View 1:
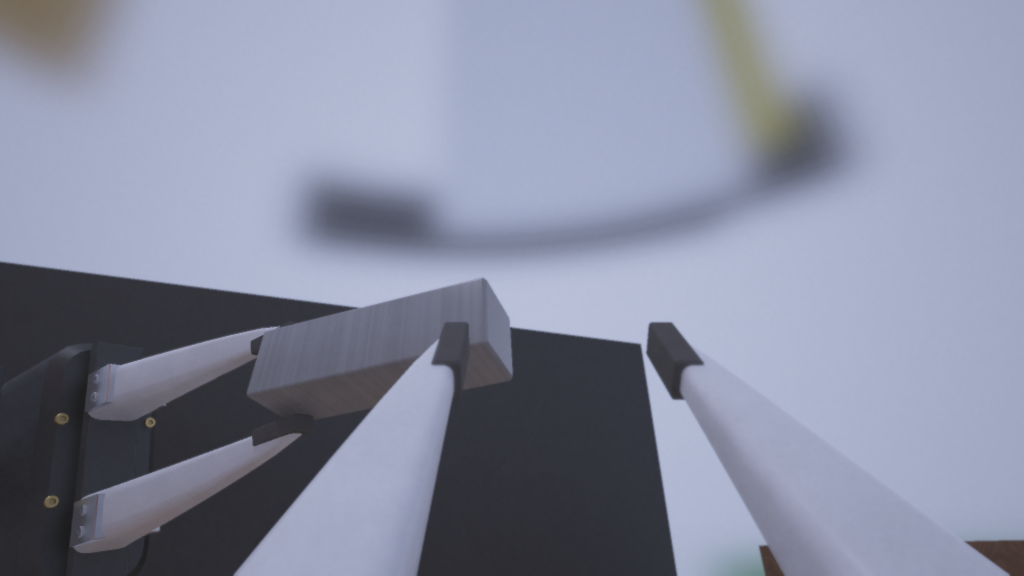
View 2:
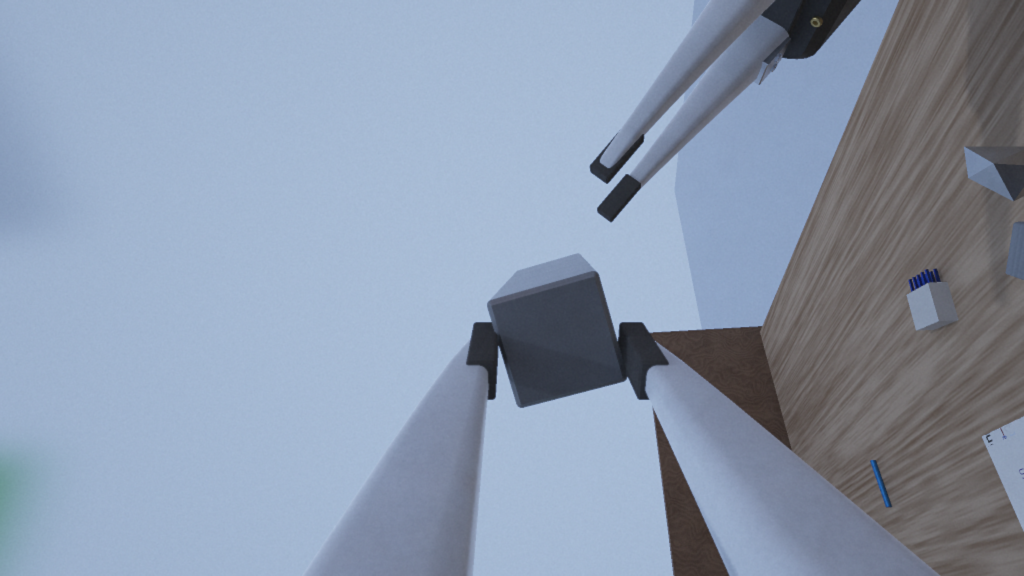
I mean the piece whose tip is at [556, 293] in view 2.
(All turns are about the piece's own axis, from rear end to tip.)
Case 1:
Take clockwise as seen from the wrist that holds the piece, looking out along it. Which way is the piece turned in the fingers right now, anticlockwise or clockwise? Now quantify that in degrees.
anticlockwise, 16.5 degrees

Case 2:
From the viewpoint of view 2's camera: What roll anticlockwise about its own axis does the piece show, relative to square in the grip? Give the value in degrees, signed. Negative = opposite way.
16.5

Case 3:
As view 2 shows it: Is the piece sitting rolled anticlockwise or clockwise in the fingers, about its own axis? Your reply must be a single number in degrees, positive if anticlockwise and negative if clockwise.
16.5

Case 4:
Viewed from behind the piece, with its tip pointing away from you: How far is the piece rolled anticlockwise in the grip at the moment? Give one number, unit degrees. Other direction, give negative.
16.5
